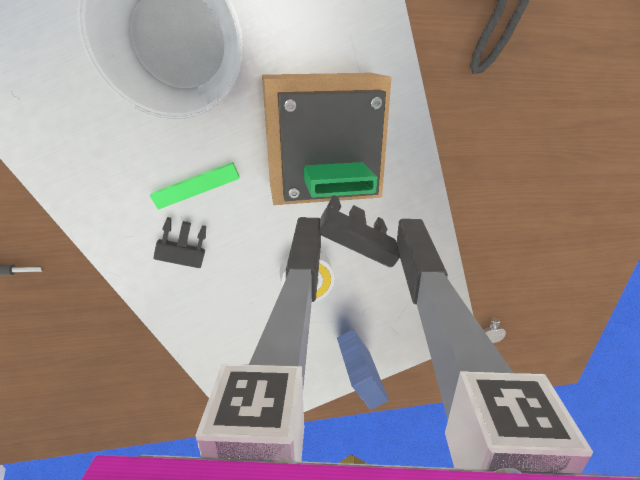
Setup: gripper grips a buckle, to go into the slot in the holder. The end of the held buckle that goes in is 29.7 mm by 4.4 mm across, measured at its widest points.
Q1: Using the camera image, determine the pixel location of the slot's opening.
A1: (344, 187)
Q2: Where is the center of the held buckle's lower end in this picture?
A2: (356, 210)
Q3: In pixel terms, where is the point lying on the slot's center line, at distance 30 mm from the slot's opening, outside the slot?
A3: (360, 209)
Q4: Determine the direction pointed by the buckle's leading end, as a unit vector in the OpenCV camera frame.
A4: [0.05, -0.48, 0.88]
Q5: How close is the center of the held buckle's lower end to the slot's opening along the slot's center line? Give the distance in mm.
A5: 20.7 mm
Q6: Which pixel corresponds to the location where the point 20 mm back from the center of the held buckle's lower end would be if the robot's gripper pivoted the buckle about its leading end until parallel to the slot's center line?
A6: (369, 229)
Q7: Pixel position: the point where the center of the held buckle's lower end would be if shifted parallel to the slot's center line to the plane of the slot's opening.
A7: (346, 195)
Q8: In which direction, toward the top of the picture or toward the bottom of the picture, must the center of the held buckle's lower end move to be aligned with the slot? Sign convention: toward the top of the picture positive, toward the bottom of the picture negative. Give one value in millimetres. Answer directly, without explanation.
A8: +4.5
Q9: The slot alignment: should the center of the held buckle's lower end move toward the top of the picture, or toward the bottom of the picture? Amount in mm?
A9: 4.5 mm up
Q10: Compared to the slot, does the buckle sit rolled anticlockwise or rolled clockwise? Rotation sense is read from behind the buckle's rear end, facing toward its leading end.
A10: Clockwise
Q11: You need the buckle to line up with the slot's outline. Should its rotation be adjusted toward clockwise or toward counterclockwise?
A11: It should be adjusted toward counterclockwise.
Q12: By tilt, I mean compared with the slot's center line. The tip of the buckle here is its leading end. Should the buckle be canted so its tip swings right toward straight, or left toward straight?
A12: Left
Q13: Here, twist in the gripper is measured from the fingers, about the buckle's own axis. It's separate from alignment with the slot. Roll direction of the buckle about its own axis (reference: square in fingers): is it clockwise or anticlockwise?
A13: Clockwise
